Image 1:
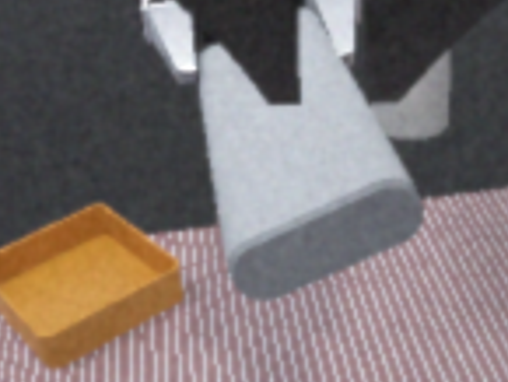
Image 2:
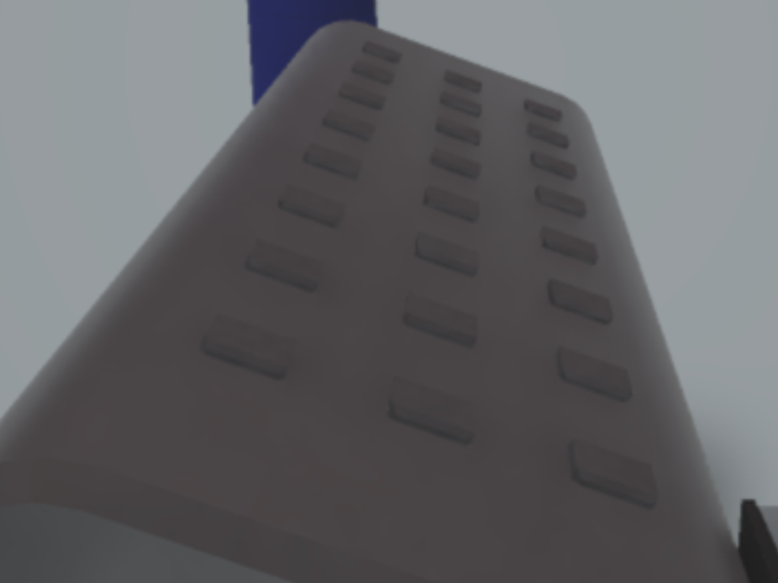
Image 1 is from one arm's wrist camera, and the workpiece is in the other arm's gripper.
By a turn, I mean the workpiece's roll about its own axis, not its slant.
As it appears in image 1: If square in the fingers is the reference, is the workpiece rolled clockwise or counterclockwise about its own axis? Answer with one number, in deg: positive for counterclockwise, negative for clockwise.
20
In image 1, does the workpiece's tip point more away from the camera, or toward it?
Toward
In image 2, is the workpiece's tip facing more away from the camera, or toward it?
Away
